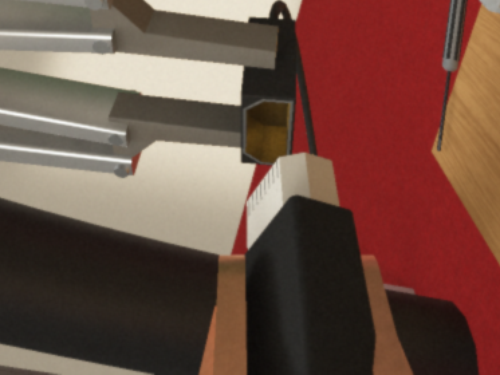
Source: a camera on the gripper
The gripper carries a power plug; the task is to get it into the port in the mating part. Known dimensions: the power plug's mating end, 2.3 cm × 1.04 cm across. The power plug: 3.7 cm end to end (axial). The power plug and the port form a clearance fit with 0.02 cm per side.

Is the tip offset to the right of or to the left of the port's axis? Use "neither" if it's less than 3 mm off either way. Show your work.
Tip at x=284, y=185, port at x=266, y=133
Gap along the axis ≈ 20.3 mm
Pushed straight in, it lands at x=285, y=107
Its miss has a component of 17.8 px to the right
Scale that way ≈ 3.99 px/mm
Offset = 17.8 / 3.99 = 4.5 mm
=> Right

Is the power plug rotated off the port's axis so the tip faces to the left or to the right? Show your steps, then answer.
Tip at x=284, y=185
30 mm back along its center line: x=298, y=356
If it were straight, that would be at x=282, y=356
The difference has a component of 16.1 px to the right
At about 6.1 px/mm, that's 16.1 / 6.1 = 2.6 mm
Its back end leans asin(2.6 / 30) = 5° that way, so its tip points to the left
=> Left

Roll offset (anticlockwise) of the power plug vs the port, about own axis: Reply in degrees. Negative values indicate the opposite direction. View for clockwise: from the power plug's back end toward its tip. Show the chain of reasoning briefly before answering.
Across its tip, its midline runs from x=262, y=179 to x=306, y=191
Matched to the port, that would run from x=260, y=185 to x=308, y=185
So it's rolled about 24° clockwise
=> -24

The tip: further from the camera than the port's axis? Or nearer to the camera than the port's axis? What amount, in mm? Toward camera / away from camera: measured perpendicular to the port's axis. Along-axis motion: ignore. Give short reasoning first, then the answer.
Tip at x=284, y=185, port at x=266, y=133
Gap along the axis ≈ 20.3 mm
Pushed straight in, it lands at x=285, y=107
Its miss has a component of 27.0 px nearer to the camera
Scale that way ≈ 2.7 px/mm
Offset = 27.0 / 2.7 = 10.0 mm
=> Nearer, 10.0 mm
